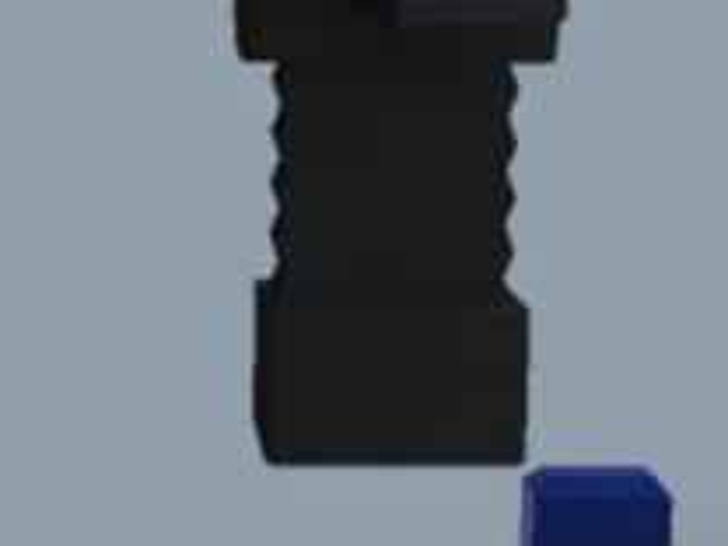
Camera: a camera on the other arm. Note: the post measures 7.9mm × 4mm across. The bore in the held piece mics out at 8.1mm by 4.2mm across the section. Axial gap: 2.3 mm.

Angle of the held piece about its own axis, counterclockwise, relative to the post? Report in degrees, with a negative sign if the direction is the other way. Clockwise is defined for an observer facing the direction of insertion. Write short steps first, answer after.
Across its leading end, its midline runs from [257, 444] to [511, 444]
Matched to the post, that would run from [257, 444] to [512, 445]
So it's rolled about 1° counterclockwise
So: 1

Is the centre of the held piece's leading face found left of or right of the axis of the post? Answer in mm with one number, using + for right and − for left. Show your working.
Leading end at [384, 444], post at [597, 470]
Gap along the axis ≈ 2.3 mm
Pushed straight on, it lands at [383, 483]
Its miss has a component of 213.0 px left
Scale that way ≈ 17.89 px/mm
Offset = 213.0 / 17.89 = 11.9 mm
So: -11.9

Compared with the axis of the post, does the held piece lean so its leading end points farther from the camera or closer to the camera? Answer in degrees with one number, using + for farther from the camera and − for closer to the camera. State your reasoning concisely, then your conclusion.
If it were straight, the held piece would be seen about 74° from end-on
It's seen about 76° from end-on
Its back end leans 76 - 74 = 2° farther from the camera, so its leading end points closer to the camera
So: -2

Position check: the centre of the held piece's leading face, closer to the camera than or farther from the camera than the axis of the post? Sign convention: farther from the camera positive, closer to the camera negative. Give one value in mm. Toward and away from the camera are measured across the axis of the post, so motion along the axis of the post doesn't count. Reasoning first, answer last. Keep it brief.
Leading end at [384, 444], post at [597, 470]
Gap along the axis ≈ 2.3 mm
Pushed straight on, it lands at [383, 483]
Its miss has a component of 24.2 px closer to the camera
Scale that way ≈ 5.1 px/mm
Offset = 24.2 / 5.1 = 4.7 mm
So: -4.7

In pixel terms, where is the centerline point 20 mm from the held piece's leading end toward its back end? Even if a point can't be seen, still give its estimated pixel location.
[392, 88]

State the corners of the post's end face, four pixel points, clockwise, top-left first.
[542, 465], [644, 465], [652, 475], [548, 475]

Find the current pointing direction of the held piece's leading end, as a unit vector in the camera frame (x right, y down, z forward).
[0.00, 0.99, 0.15]

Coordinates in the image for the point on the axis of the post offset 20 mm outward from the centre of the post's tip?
[611, 124]

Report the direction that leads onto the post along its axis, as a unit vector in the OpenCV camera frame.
[0.00, 0.98, 0.18]

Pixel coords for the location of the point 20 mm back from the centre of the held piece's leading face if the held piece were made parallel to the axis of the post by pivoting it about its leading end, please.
[393, 89]
